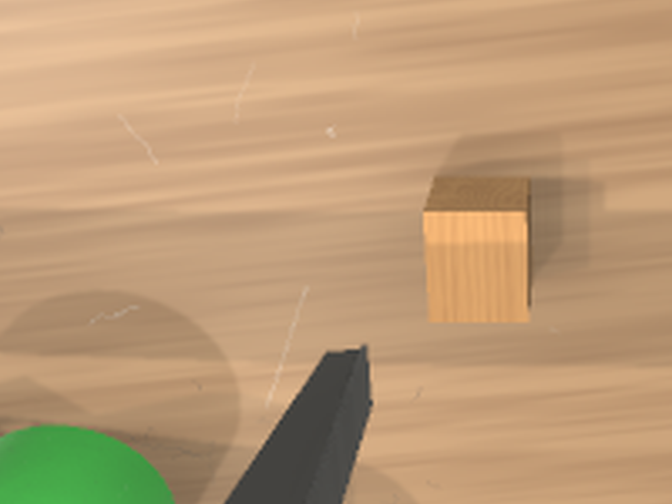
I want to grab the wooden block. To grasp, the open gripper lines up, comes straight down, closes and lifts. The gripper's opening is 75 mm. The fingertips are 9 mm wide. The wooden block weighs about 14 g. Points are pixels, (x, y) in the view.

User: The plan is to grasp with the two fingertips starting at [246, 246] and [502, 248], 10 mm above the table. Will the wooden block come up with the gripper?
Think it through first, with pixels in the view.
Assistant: Way in: a finger hits the wooden block at [501, 256].
Answer: No.
